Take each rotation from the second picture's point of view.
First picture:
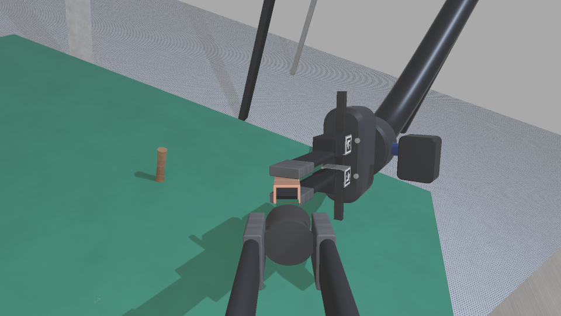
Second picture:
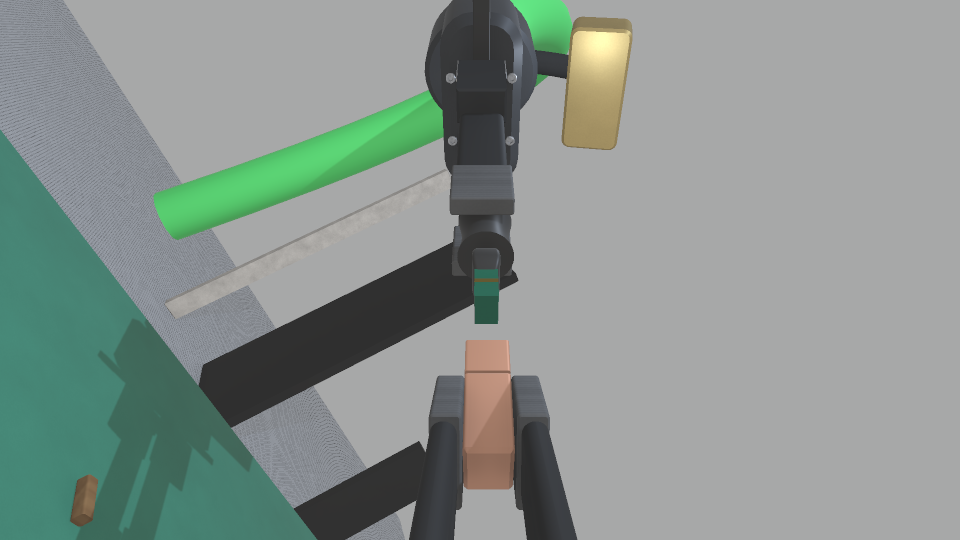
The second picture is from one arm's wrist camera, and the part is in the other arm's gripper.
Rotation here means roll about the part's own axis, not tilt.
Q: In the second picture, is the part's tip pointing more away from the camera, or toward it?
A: Toward
